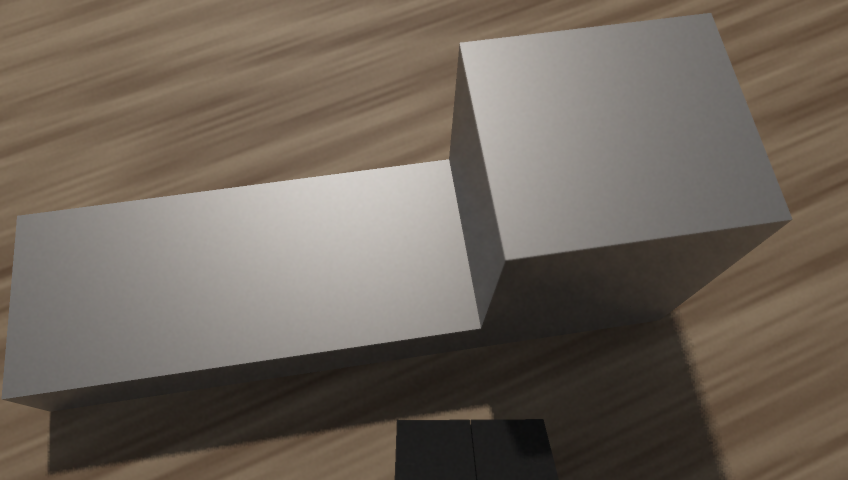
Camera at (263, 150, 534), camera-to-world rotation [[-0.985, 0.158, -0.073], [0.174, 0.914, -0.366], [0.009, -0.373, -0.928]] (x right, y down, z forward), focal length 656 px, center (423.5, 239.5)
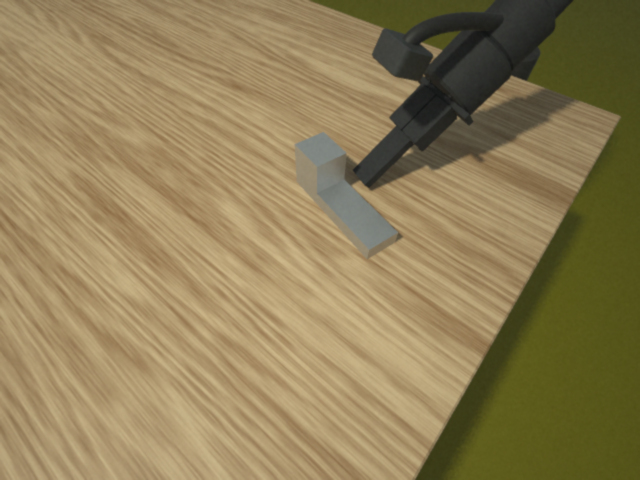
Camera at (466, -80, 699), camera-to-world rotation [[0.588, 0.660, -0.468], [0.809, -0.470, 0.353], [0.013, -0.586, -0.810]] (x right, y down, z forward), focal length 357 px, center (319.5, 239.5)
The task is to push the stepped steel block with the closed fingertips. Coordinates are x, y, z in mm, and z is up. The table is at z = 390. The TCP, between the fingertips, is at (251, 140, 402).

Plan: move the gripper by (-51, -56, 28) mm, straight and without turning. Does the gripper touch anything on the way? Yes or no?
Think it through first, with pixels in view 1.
Path of the gripper's tip: (469, 440) to (683, 80)
Height above the table: 12 mm to 40 mm
After 22 mm, a finger hits the stepped steel block at (483, 319).
Answer: Yes
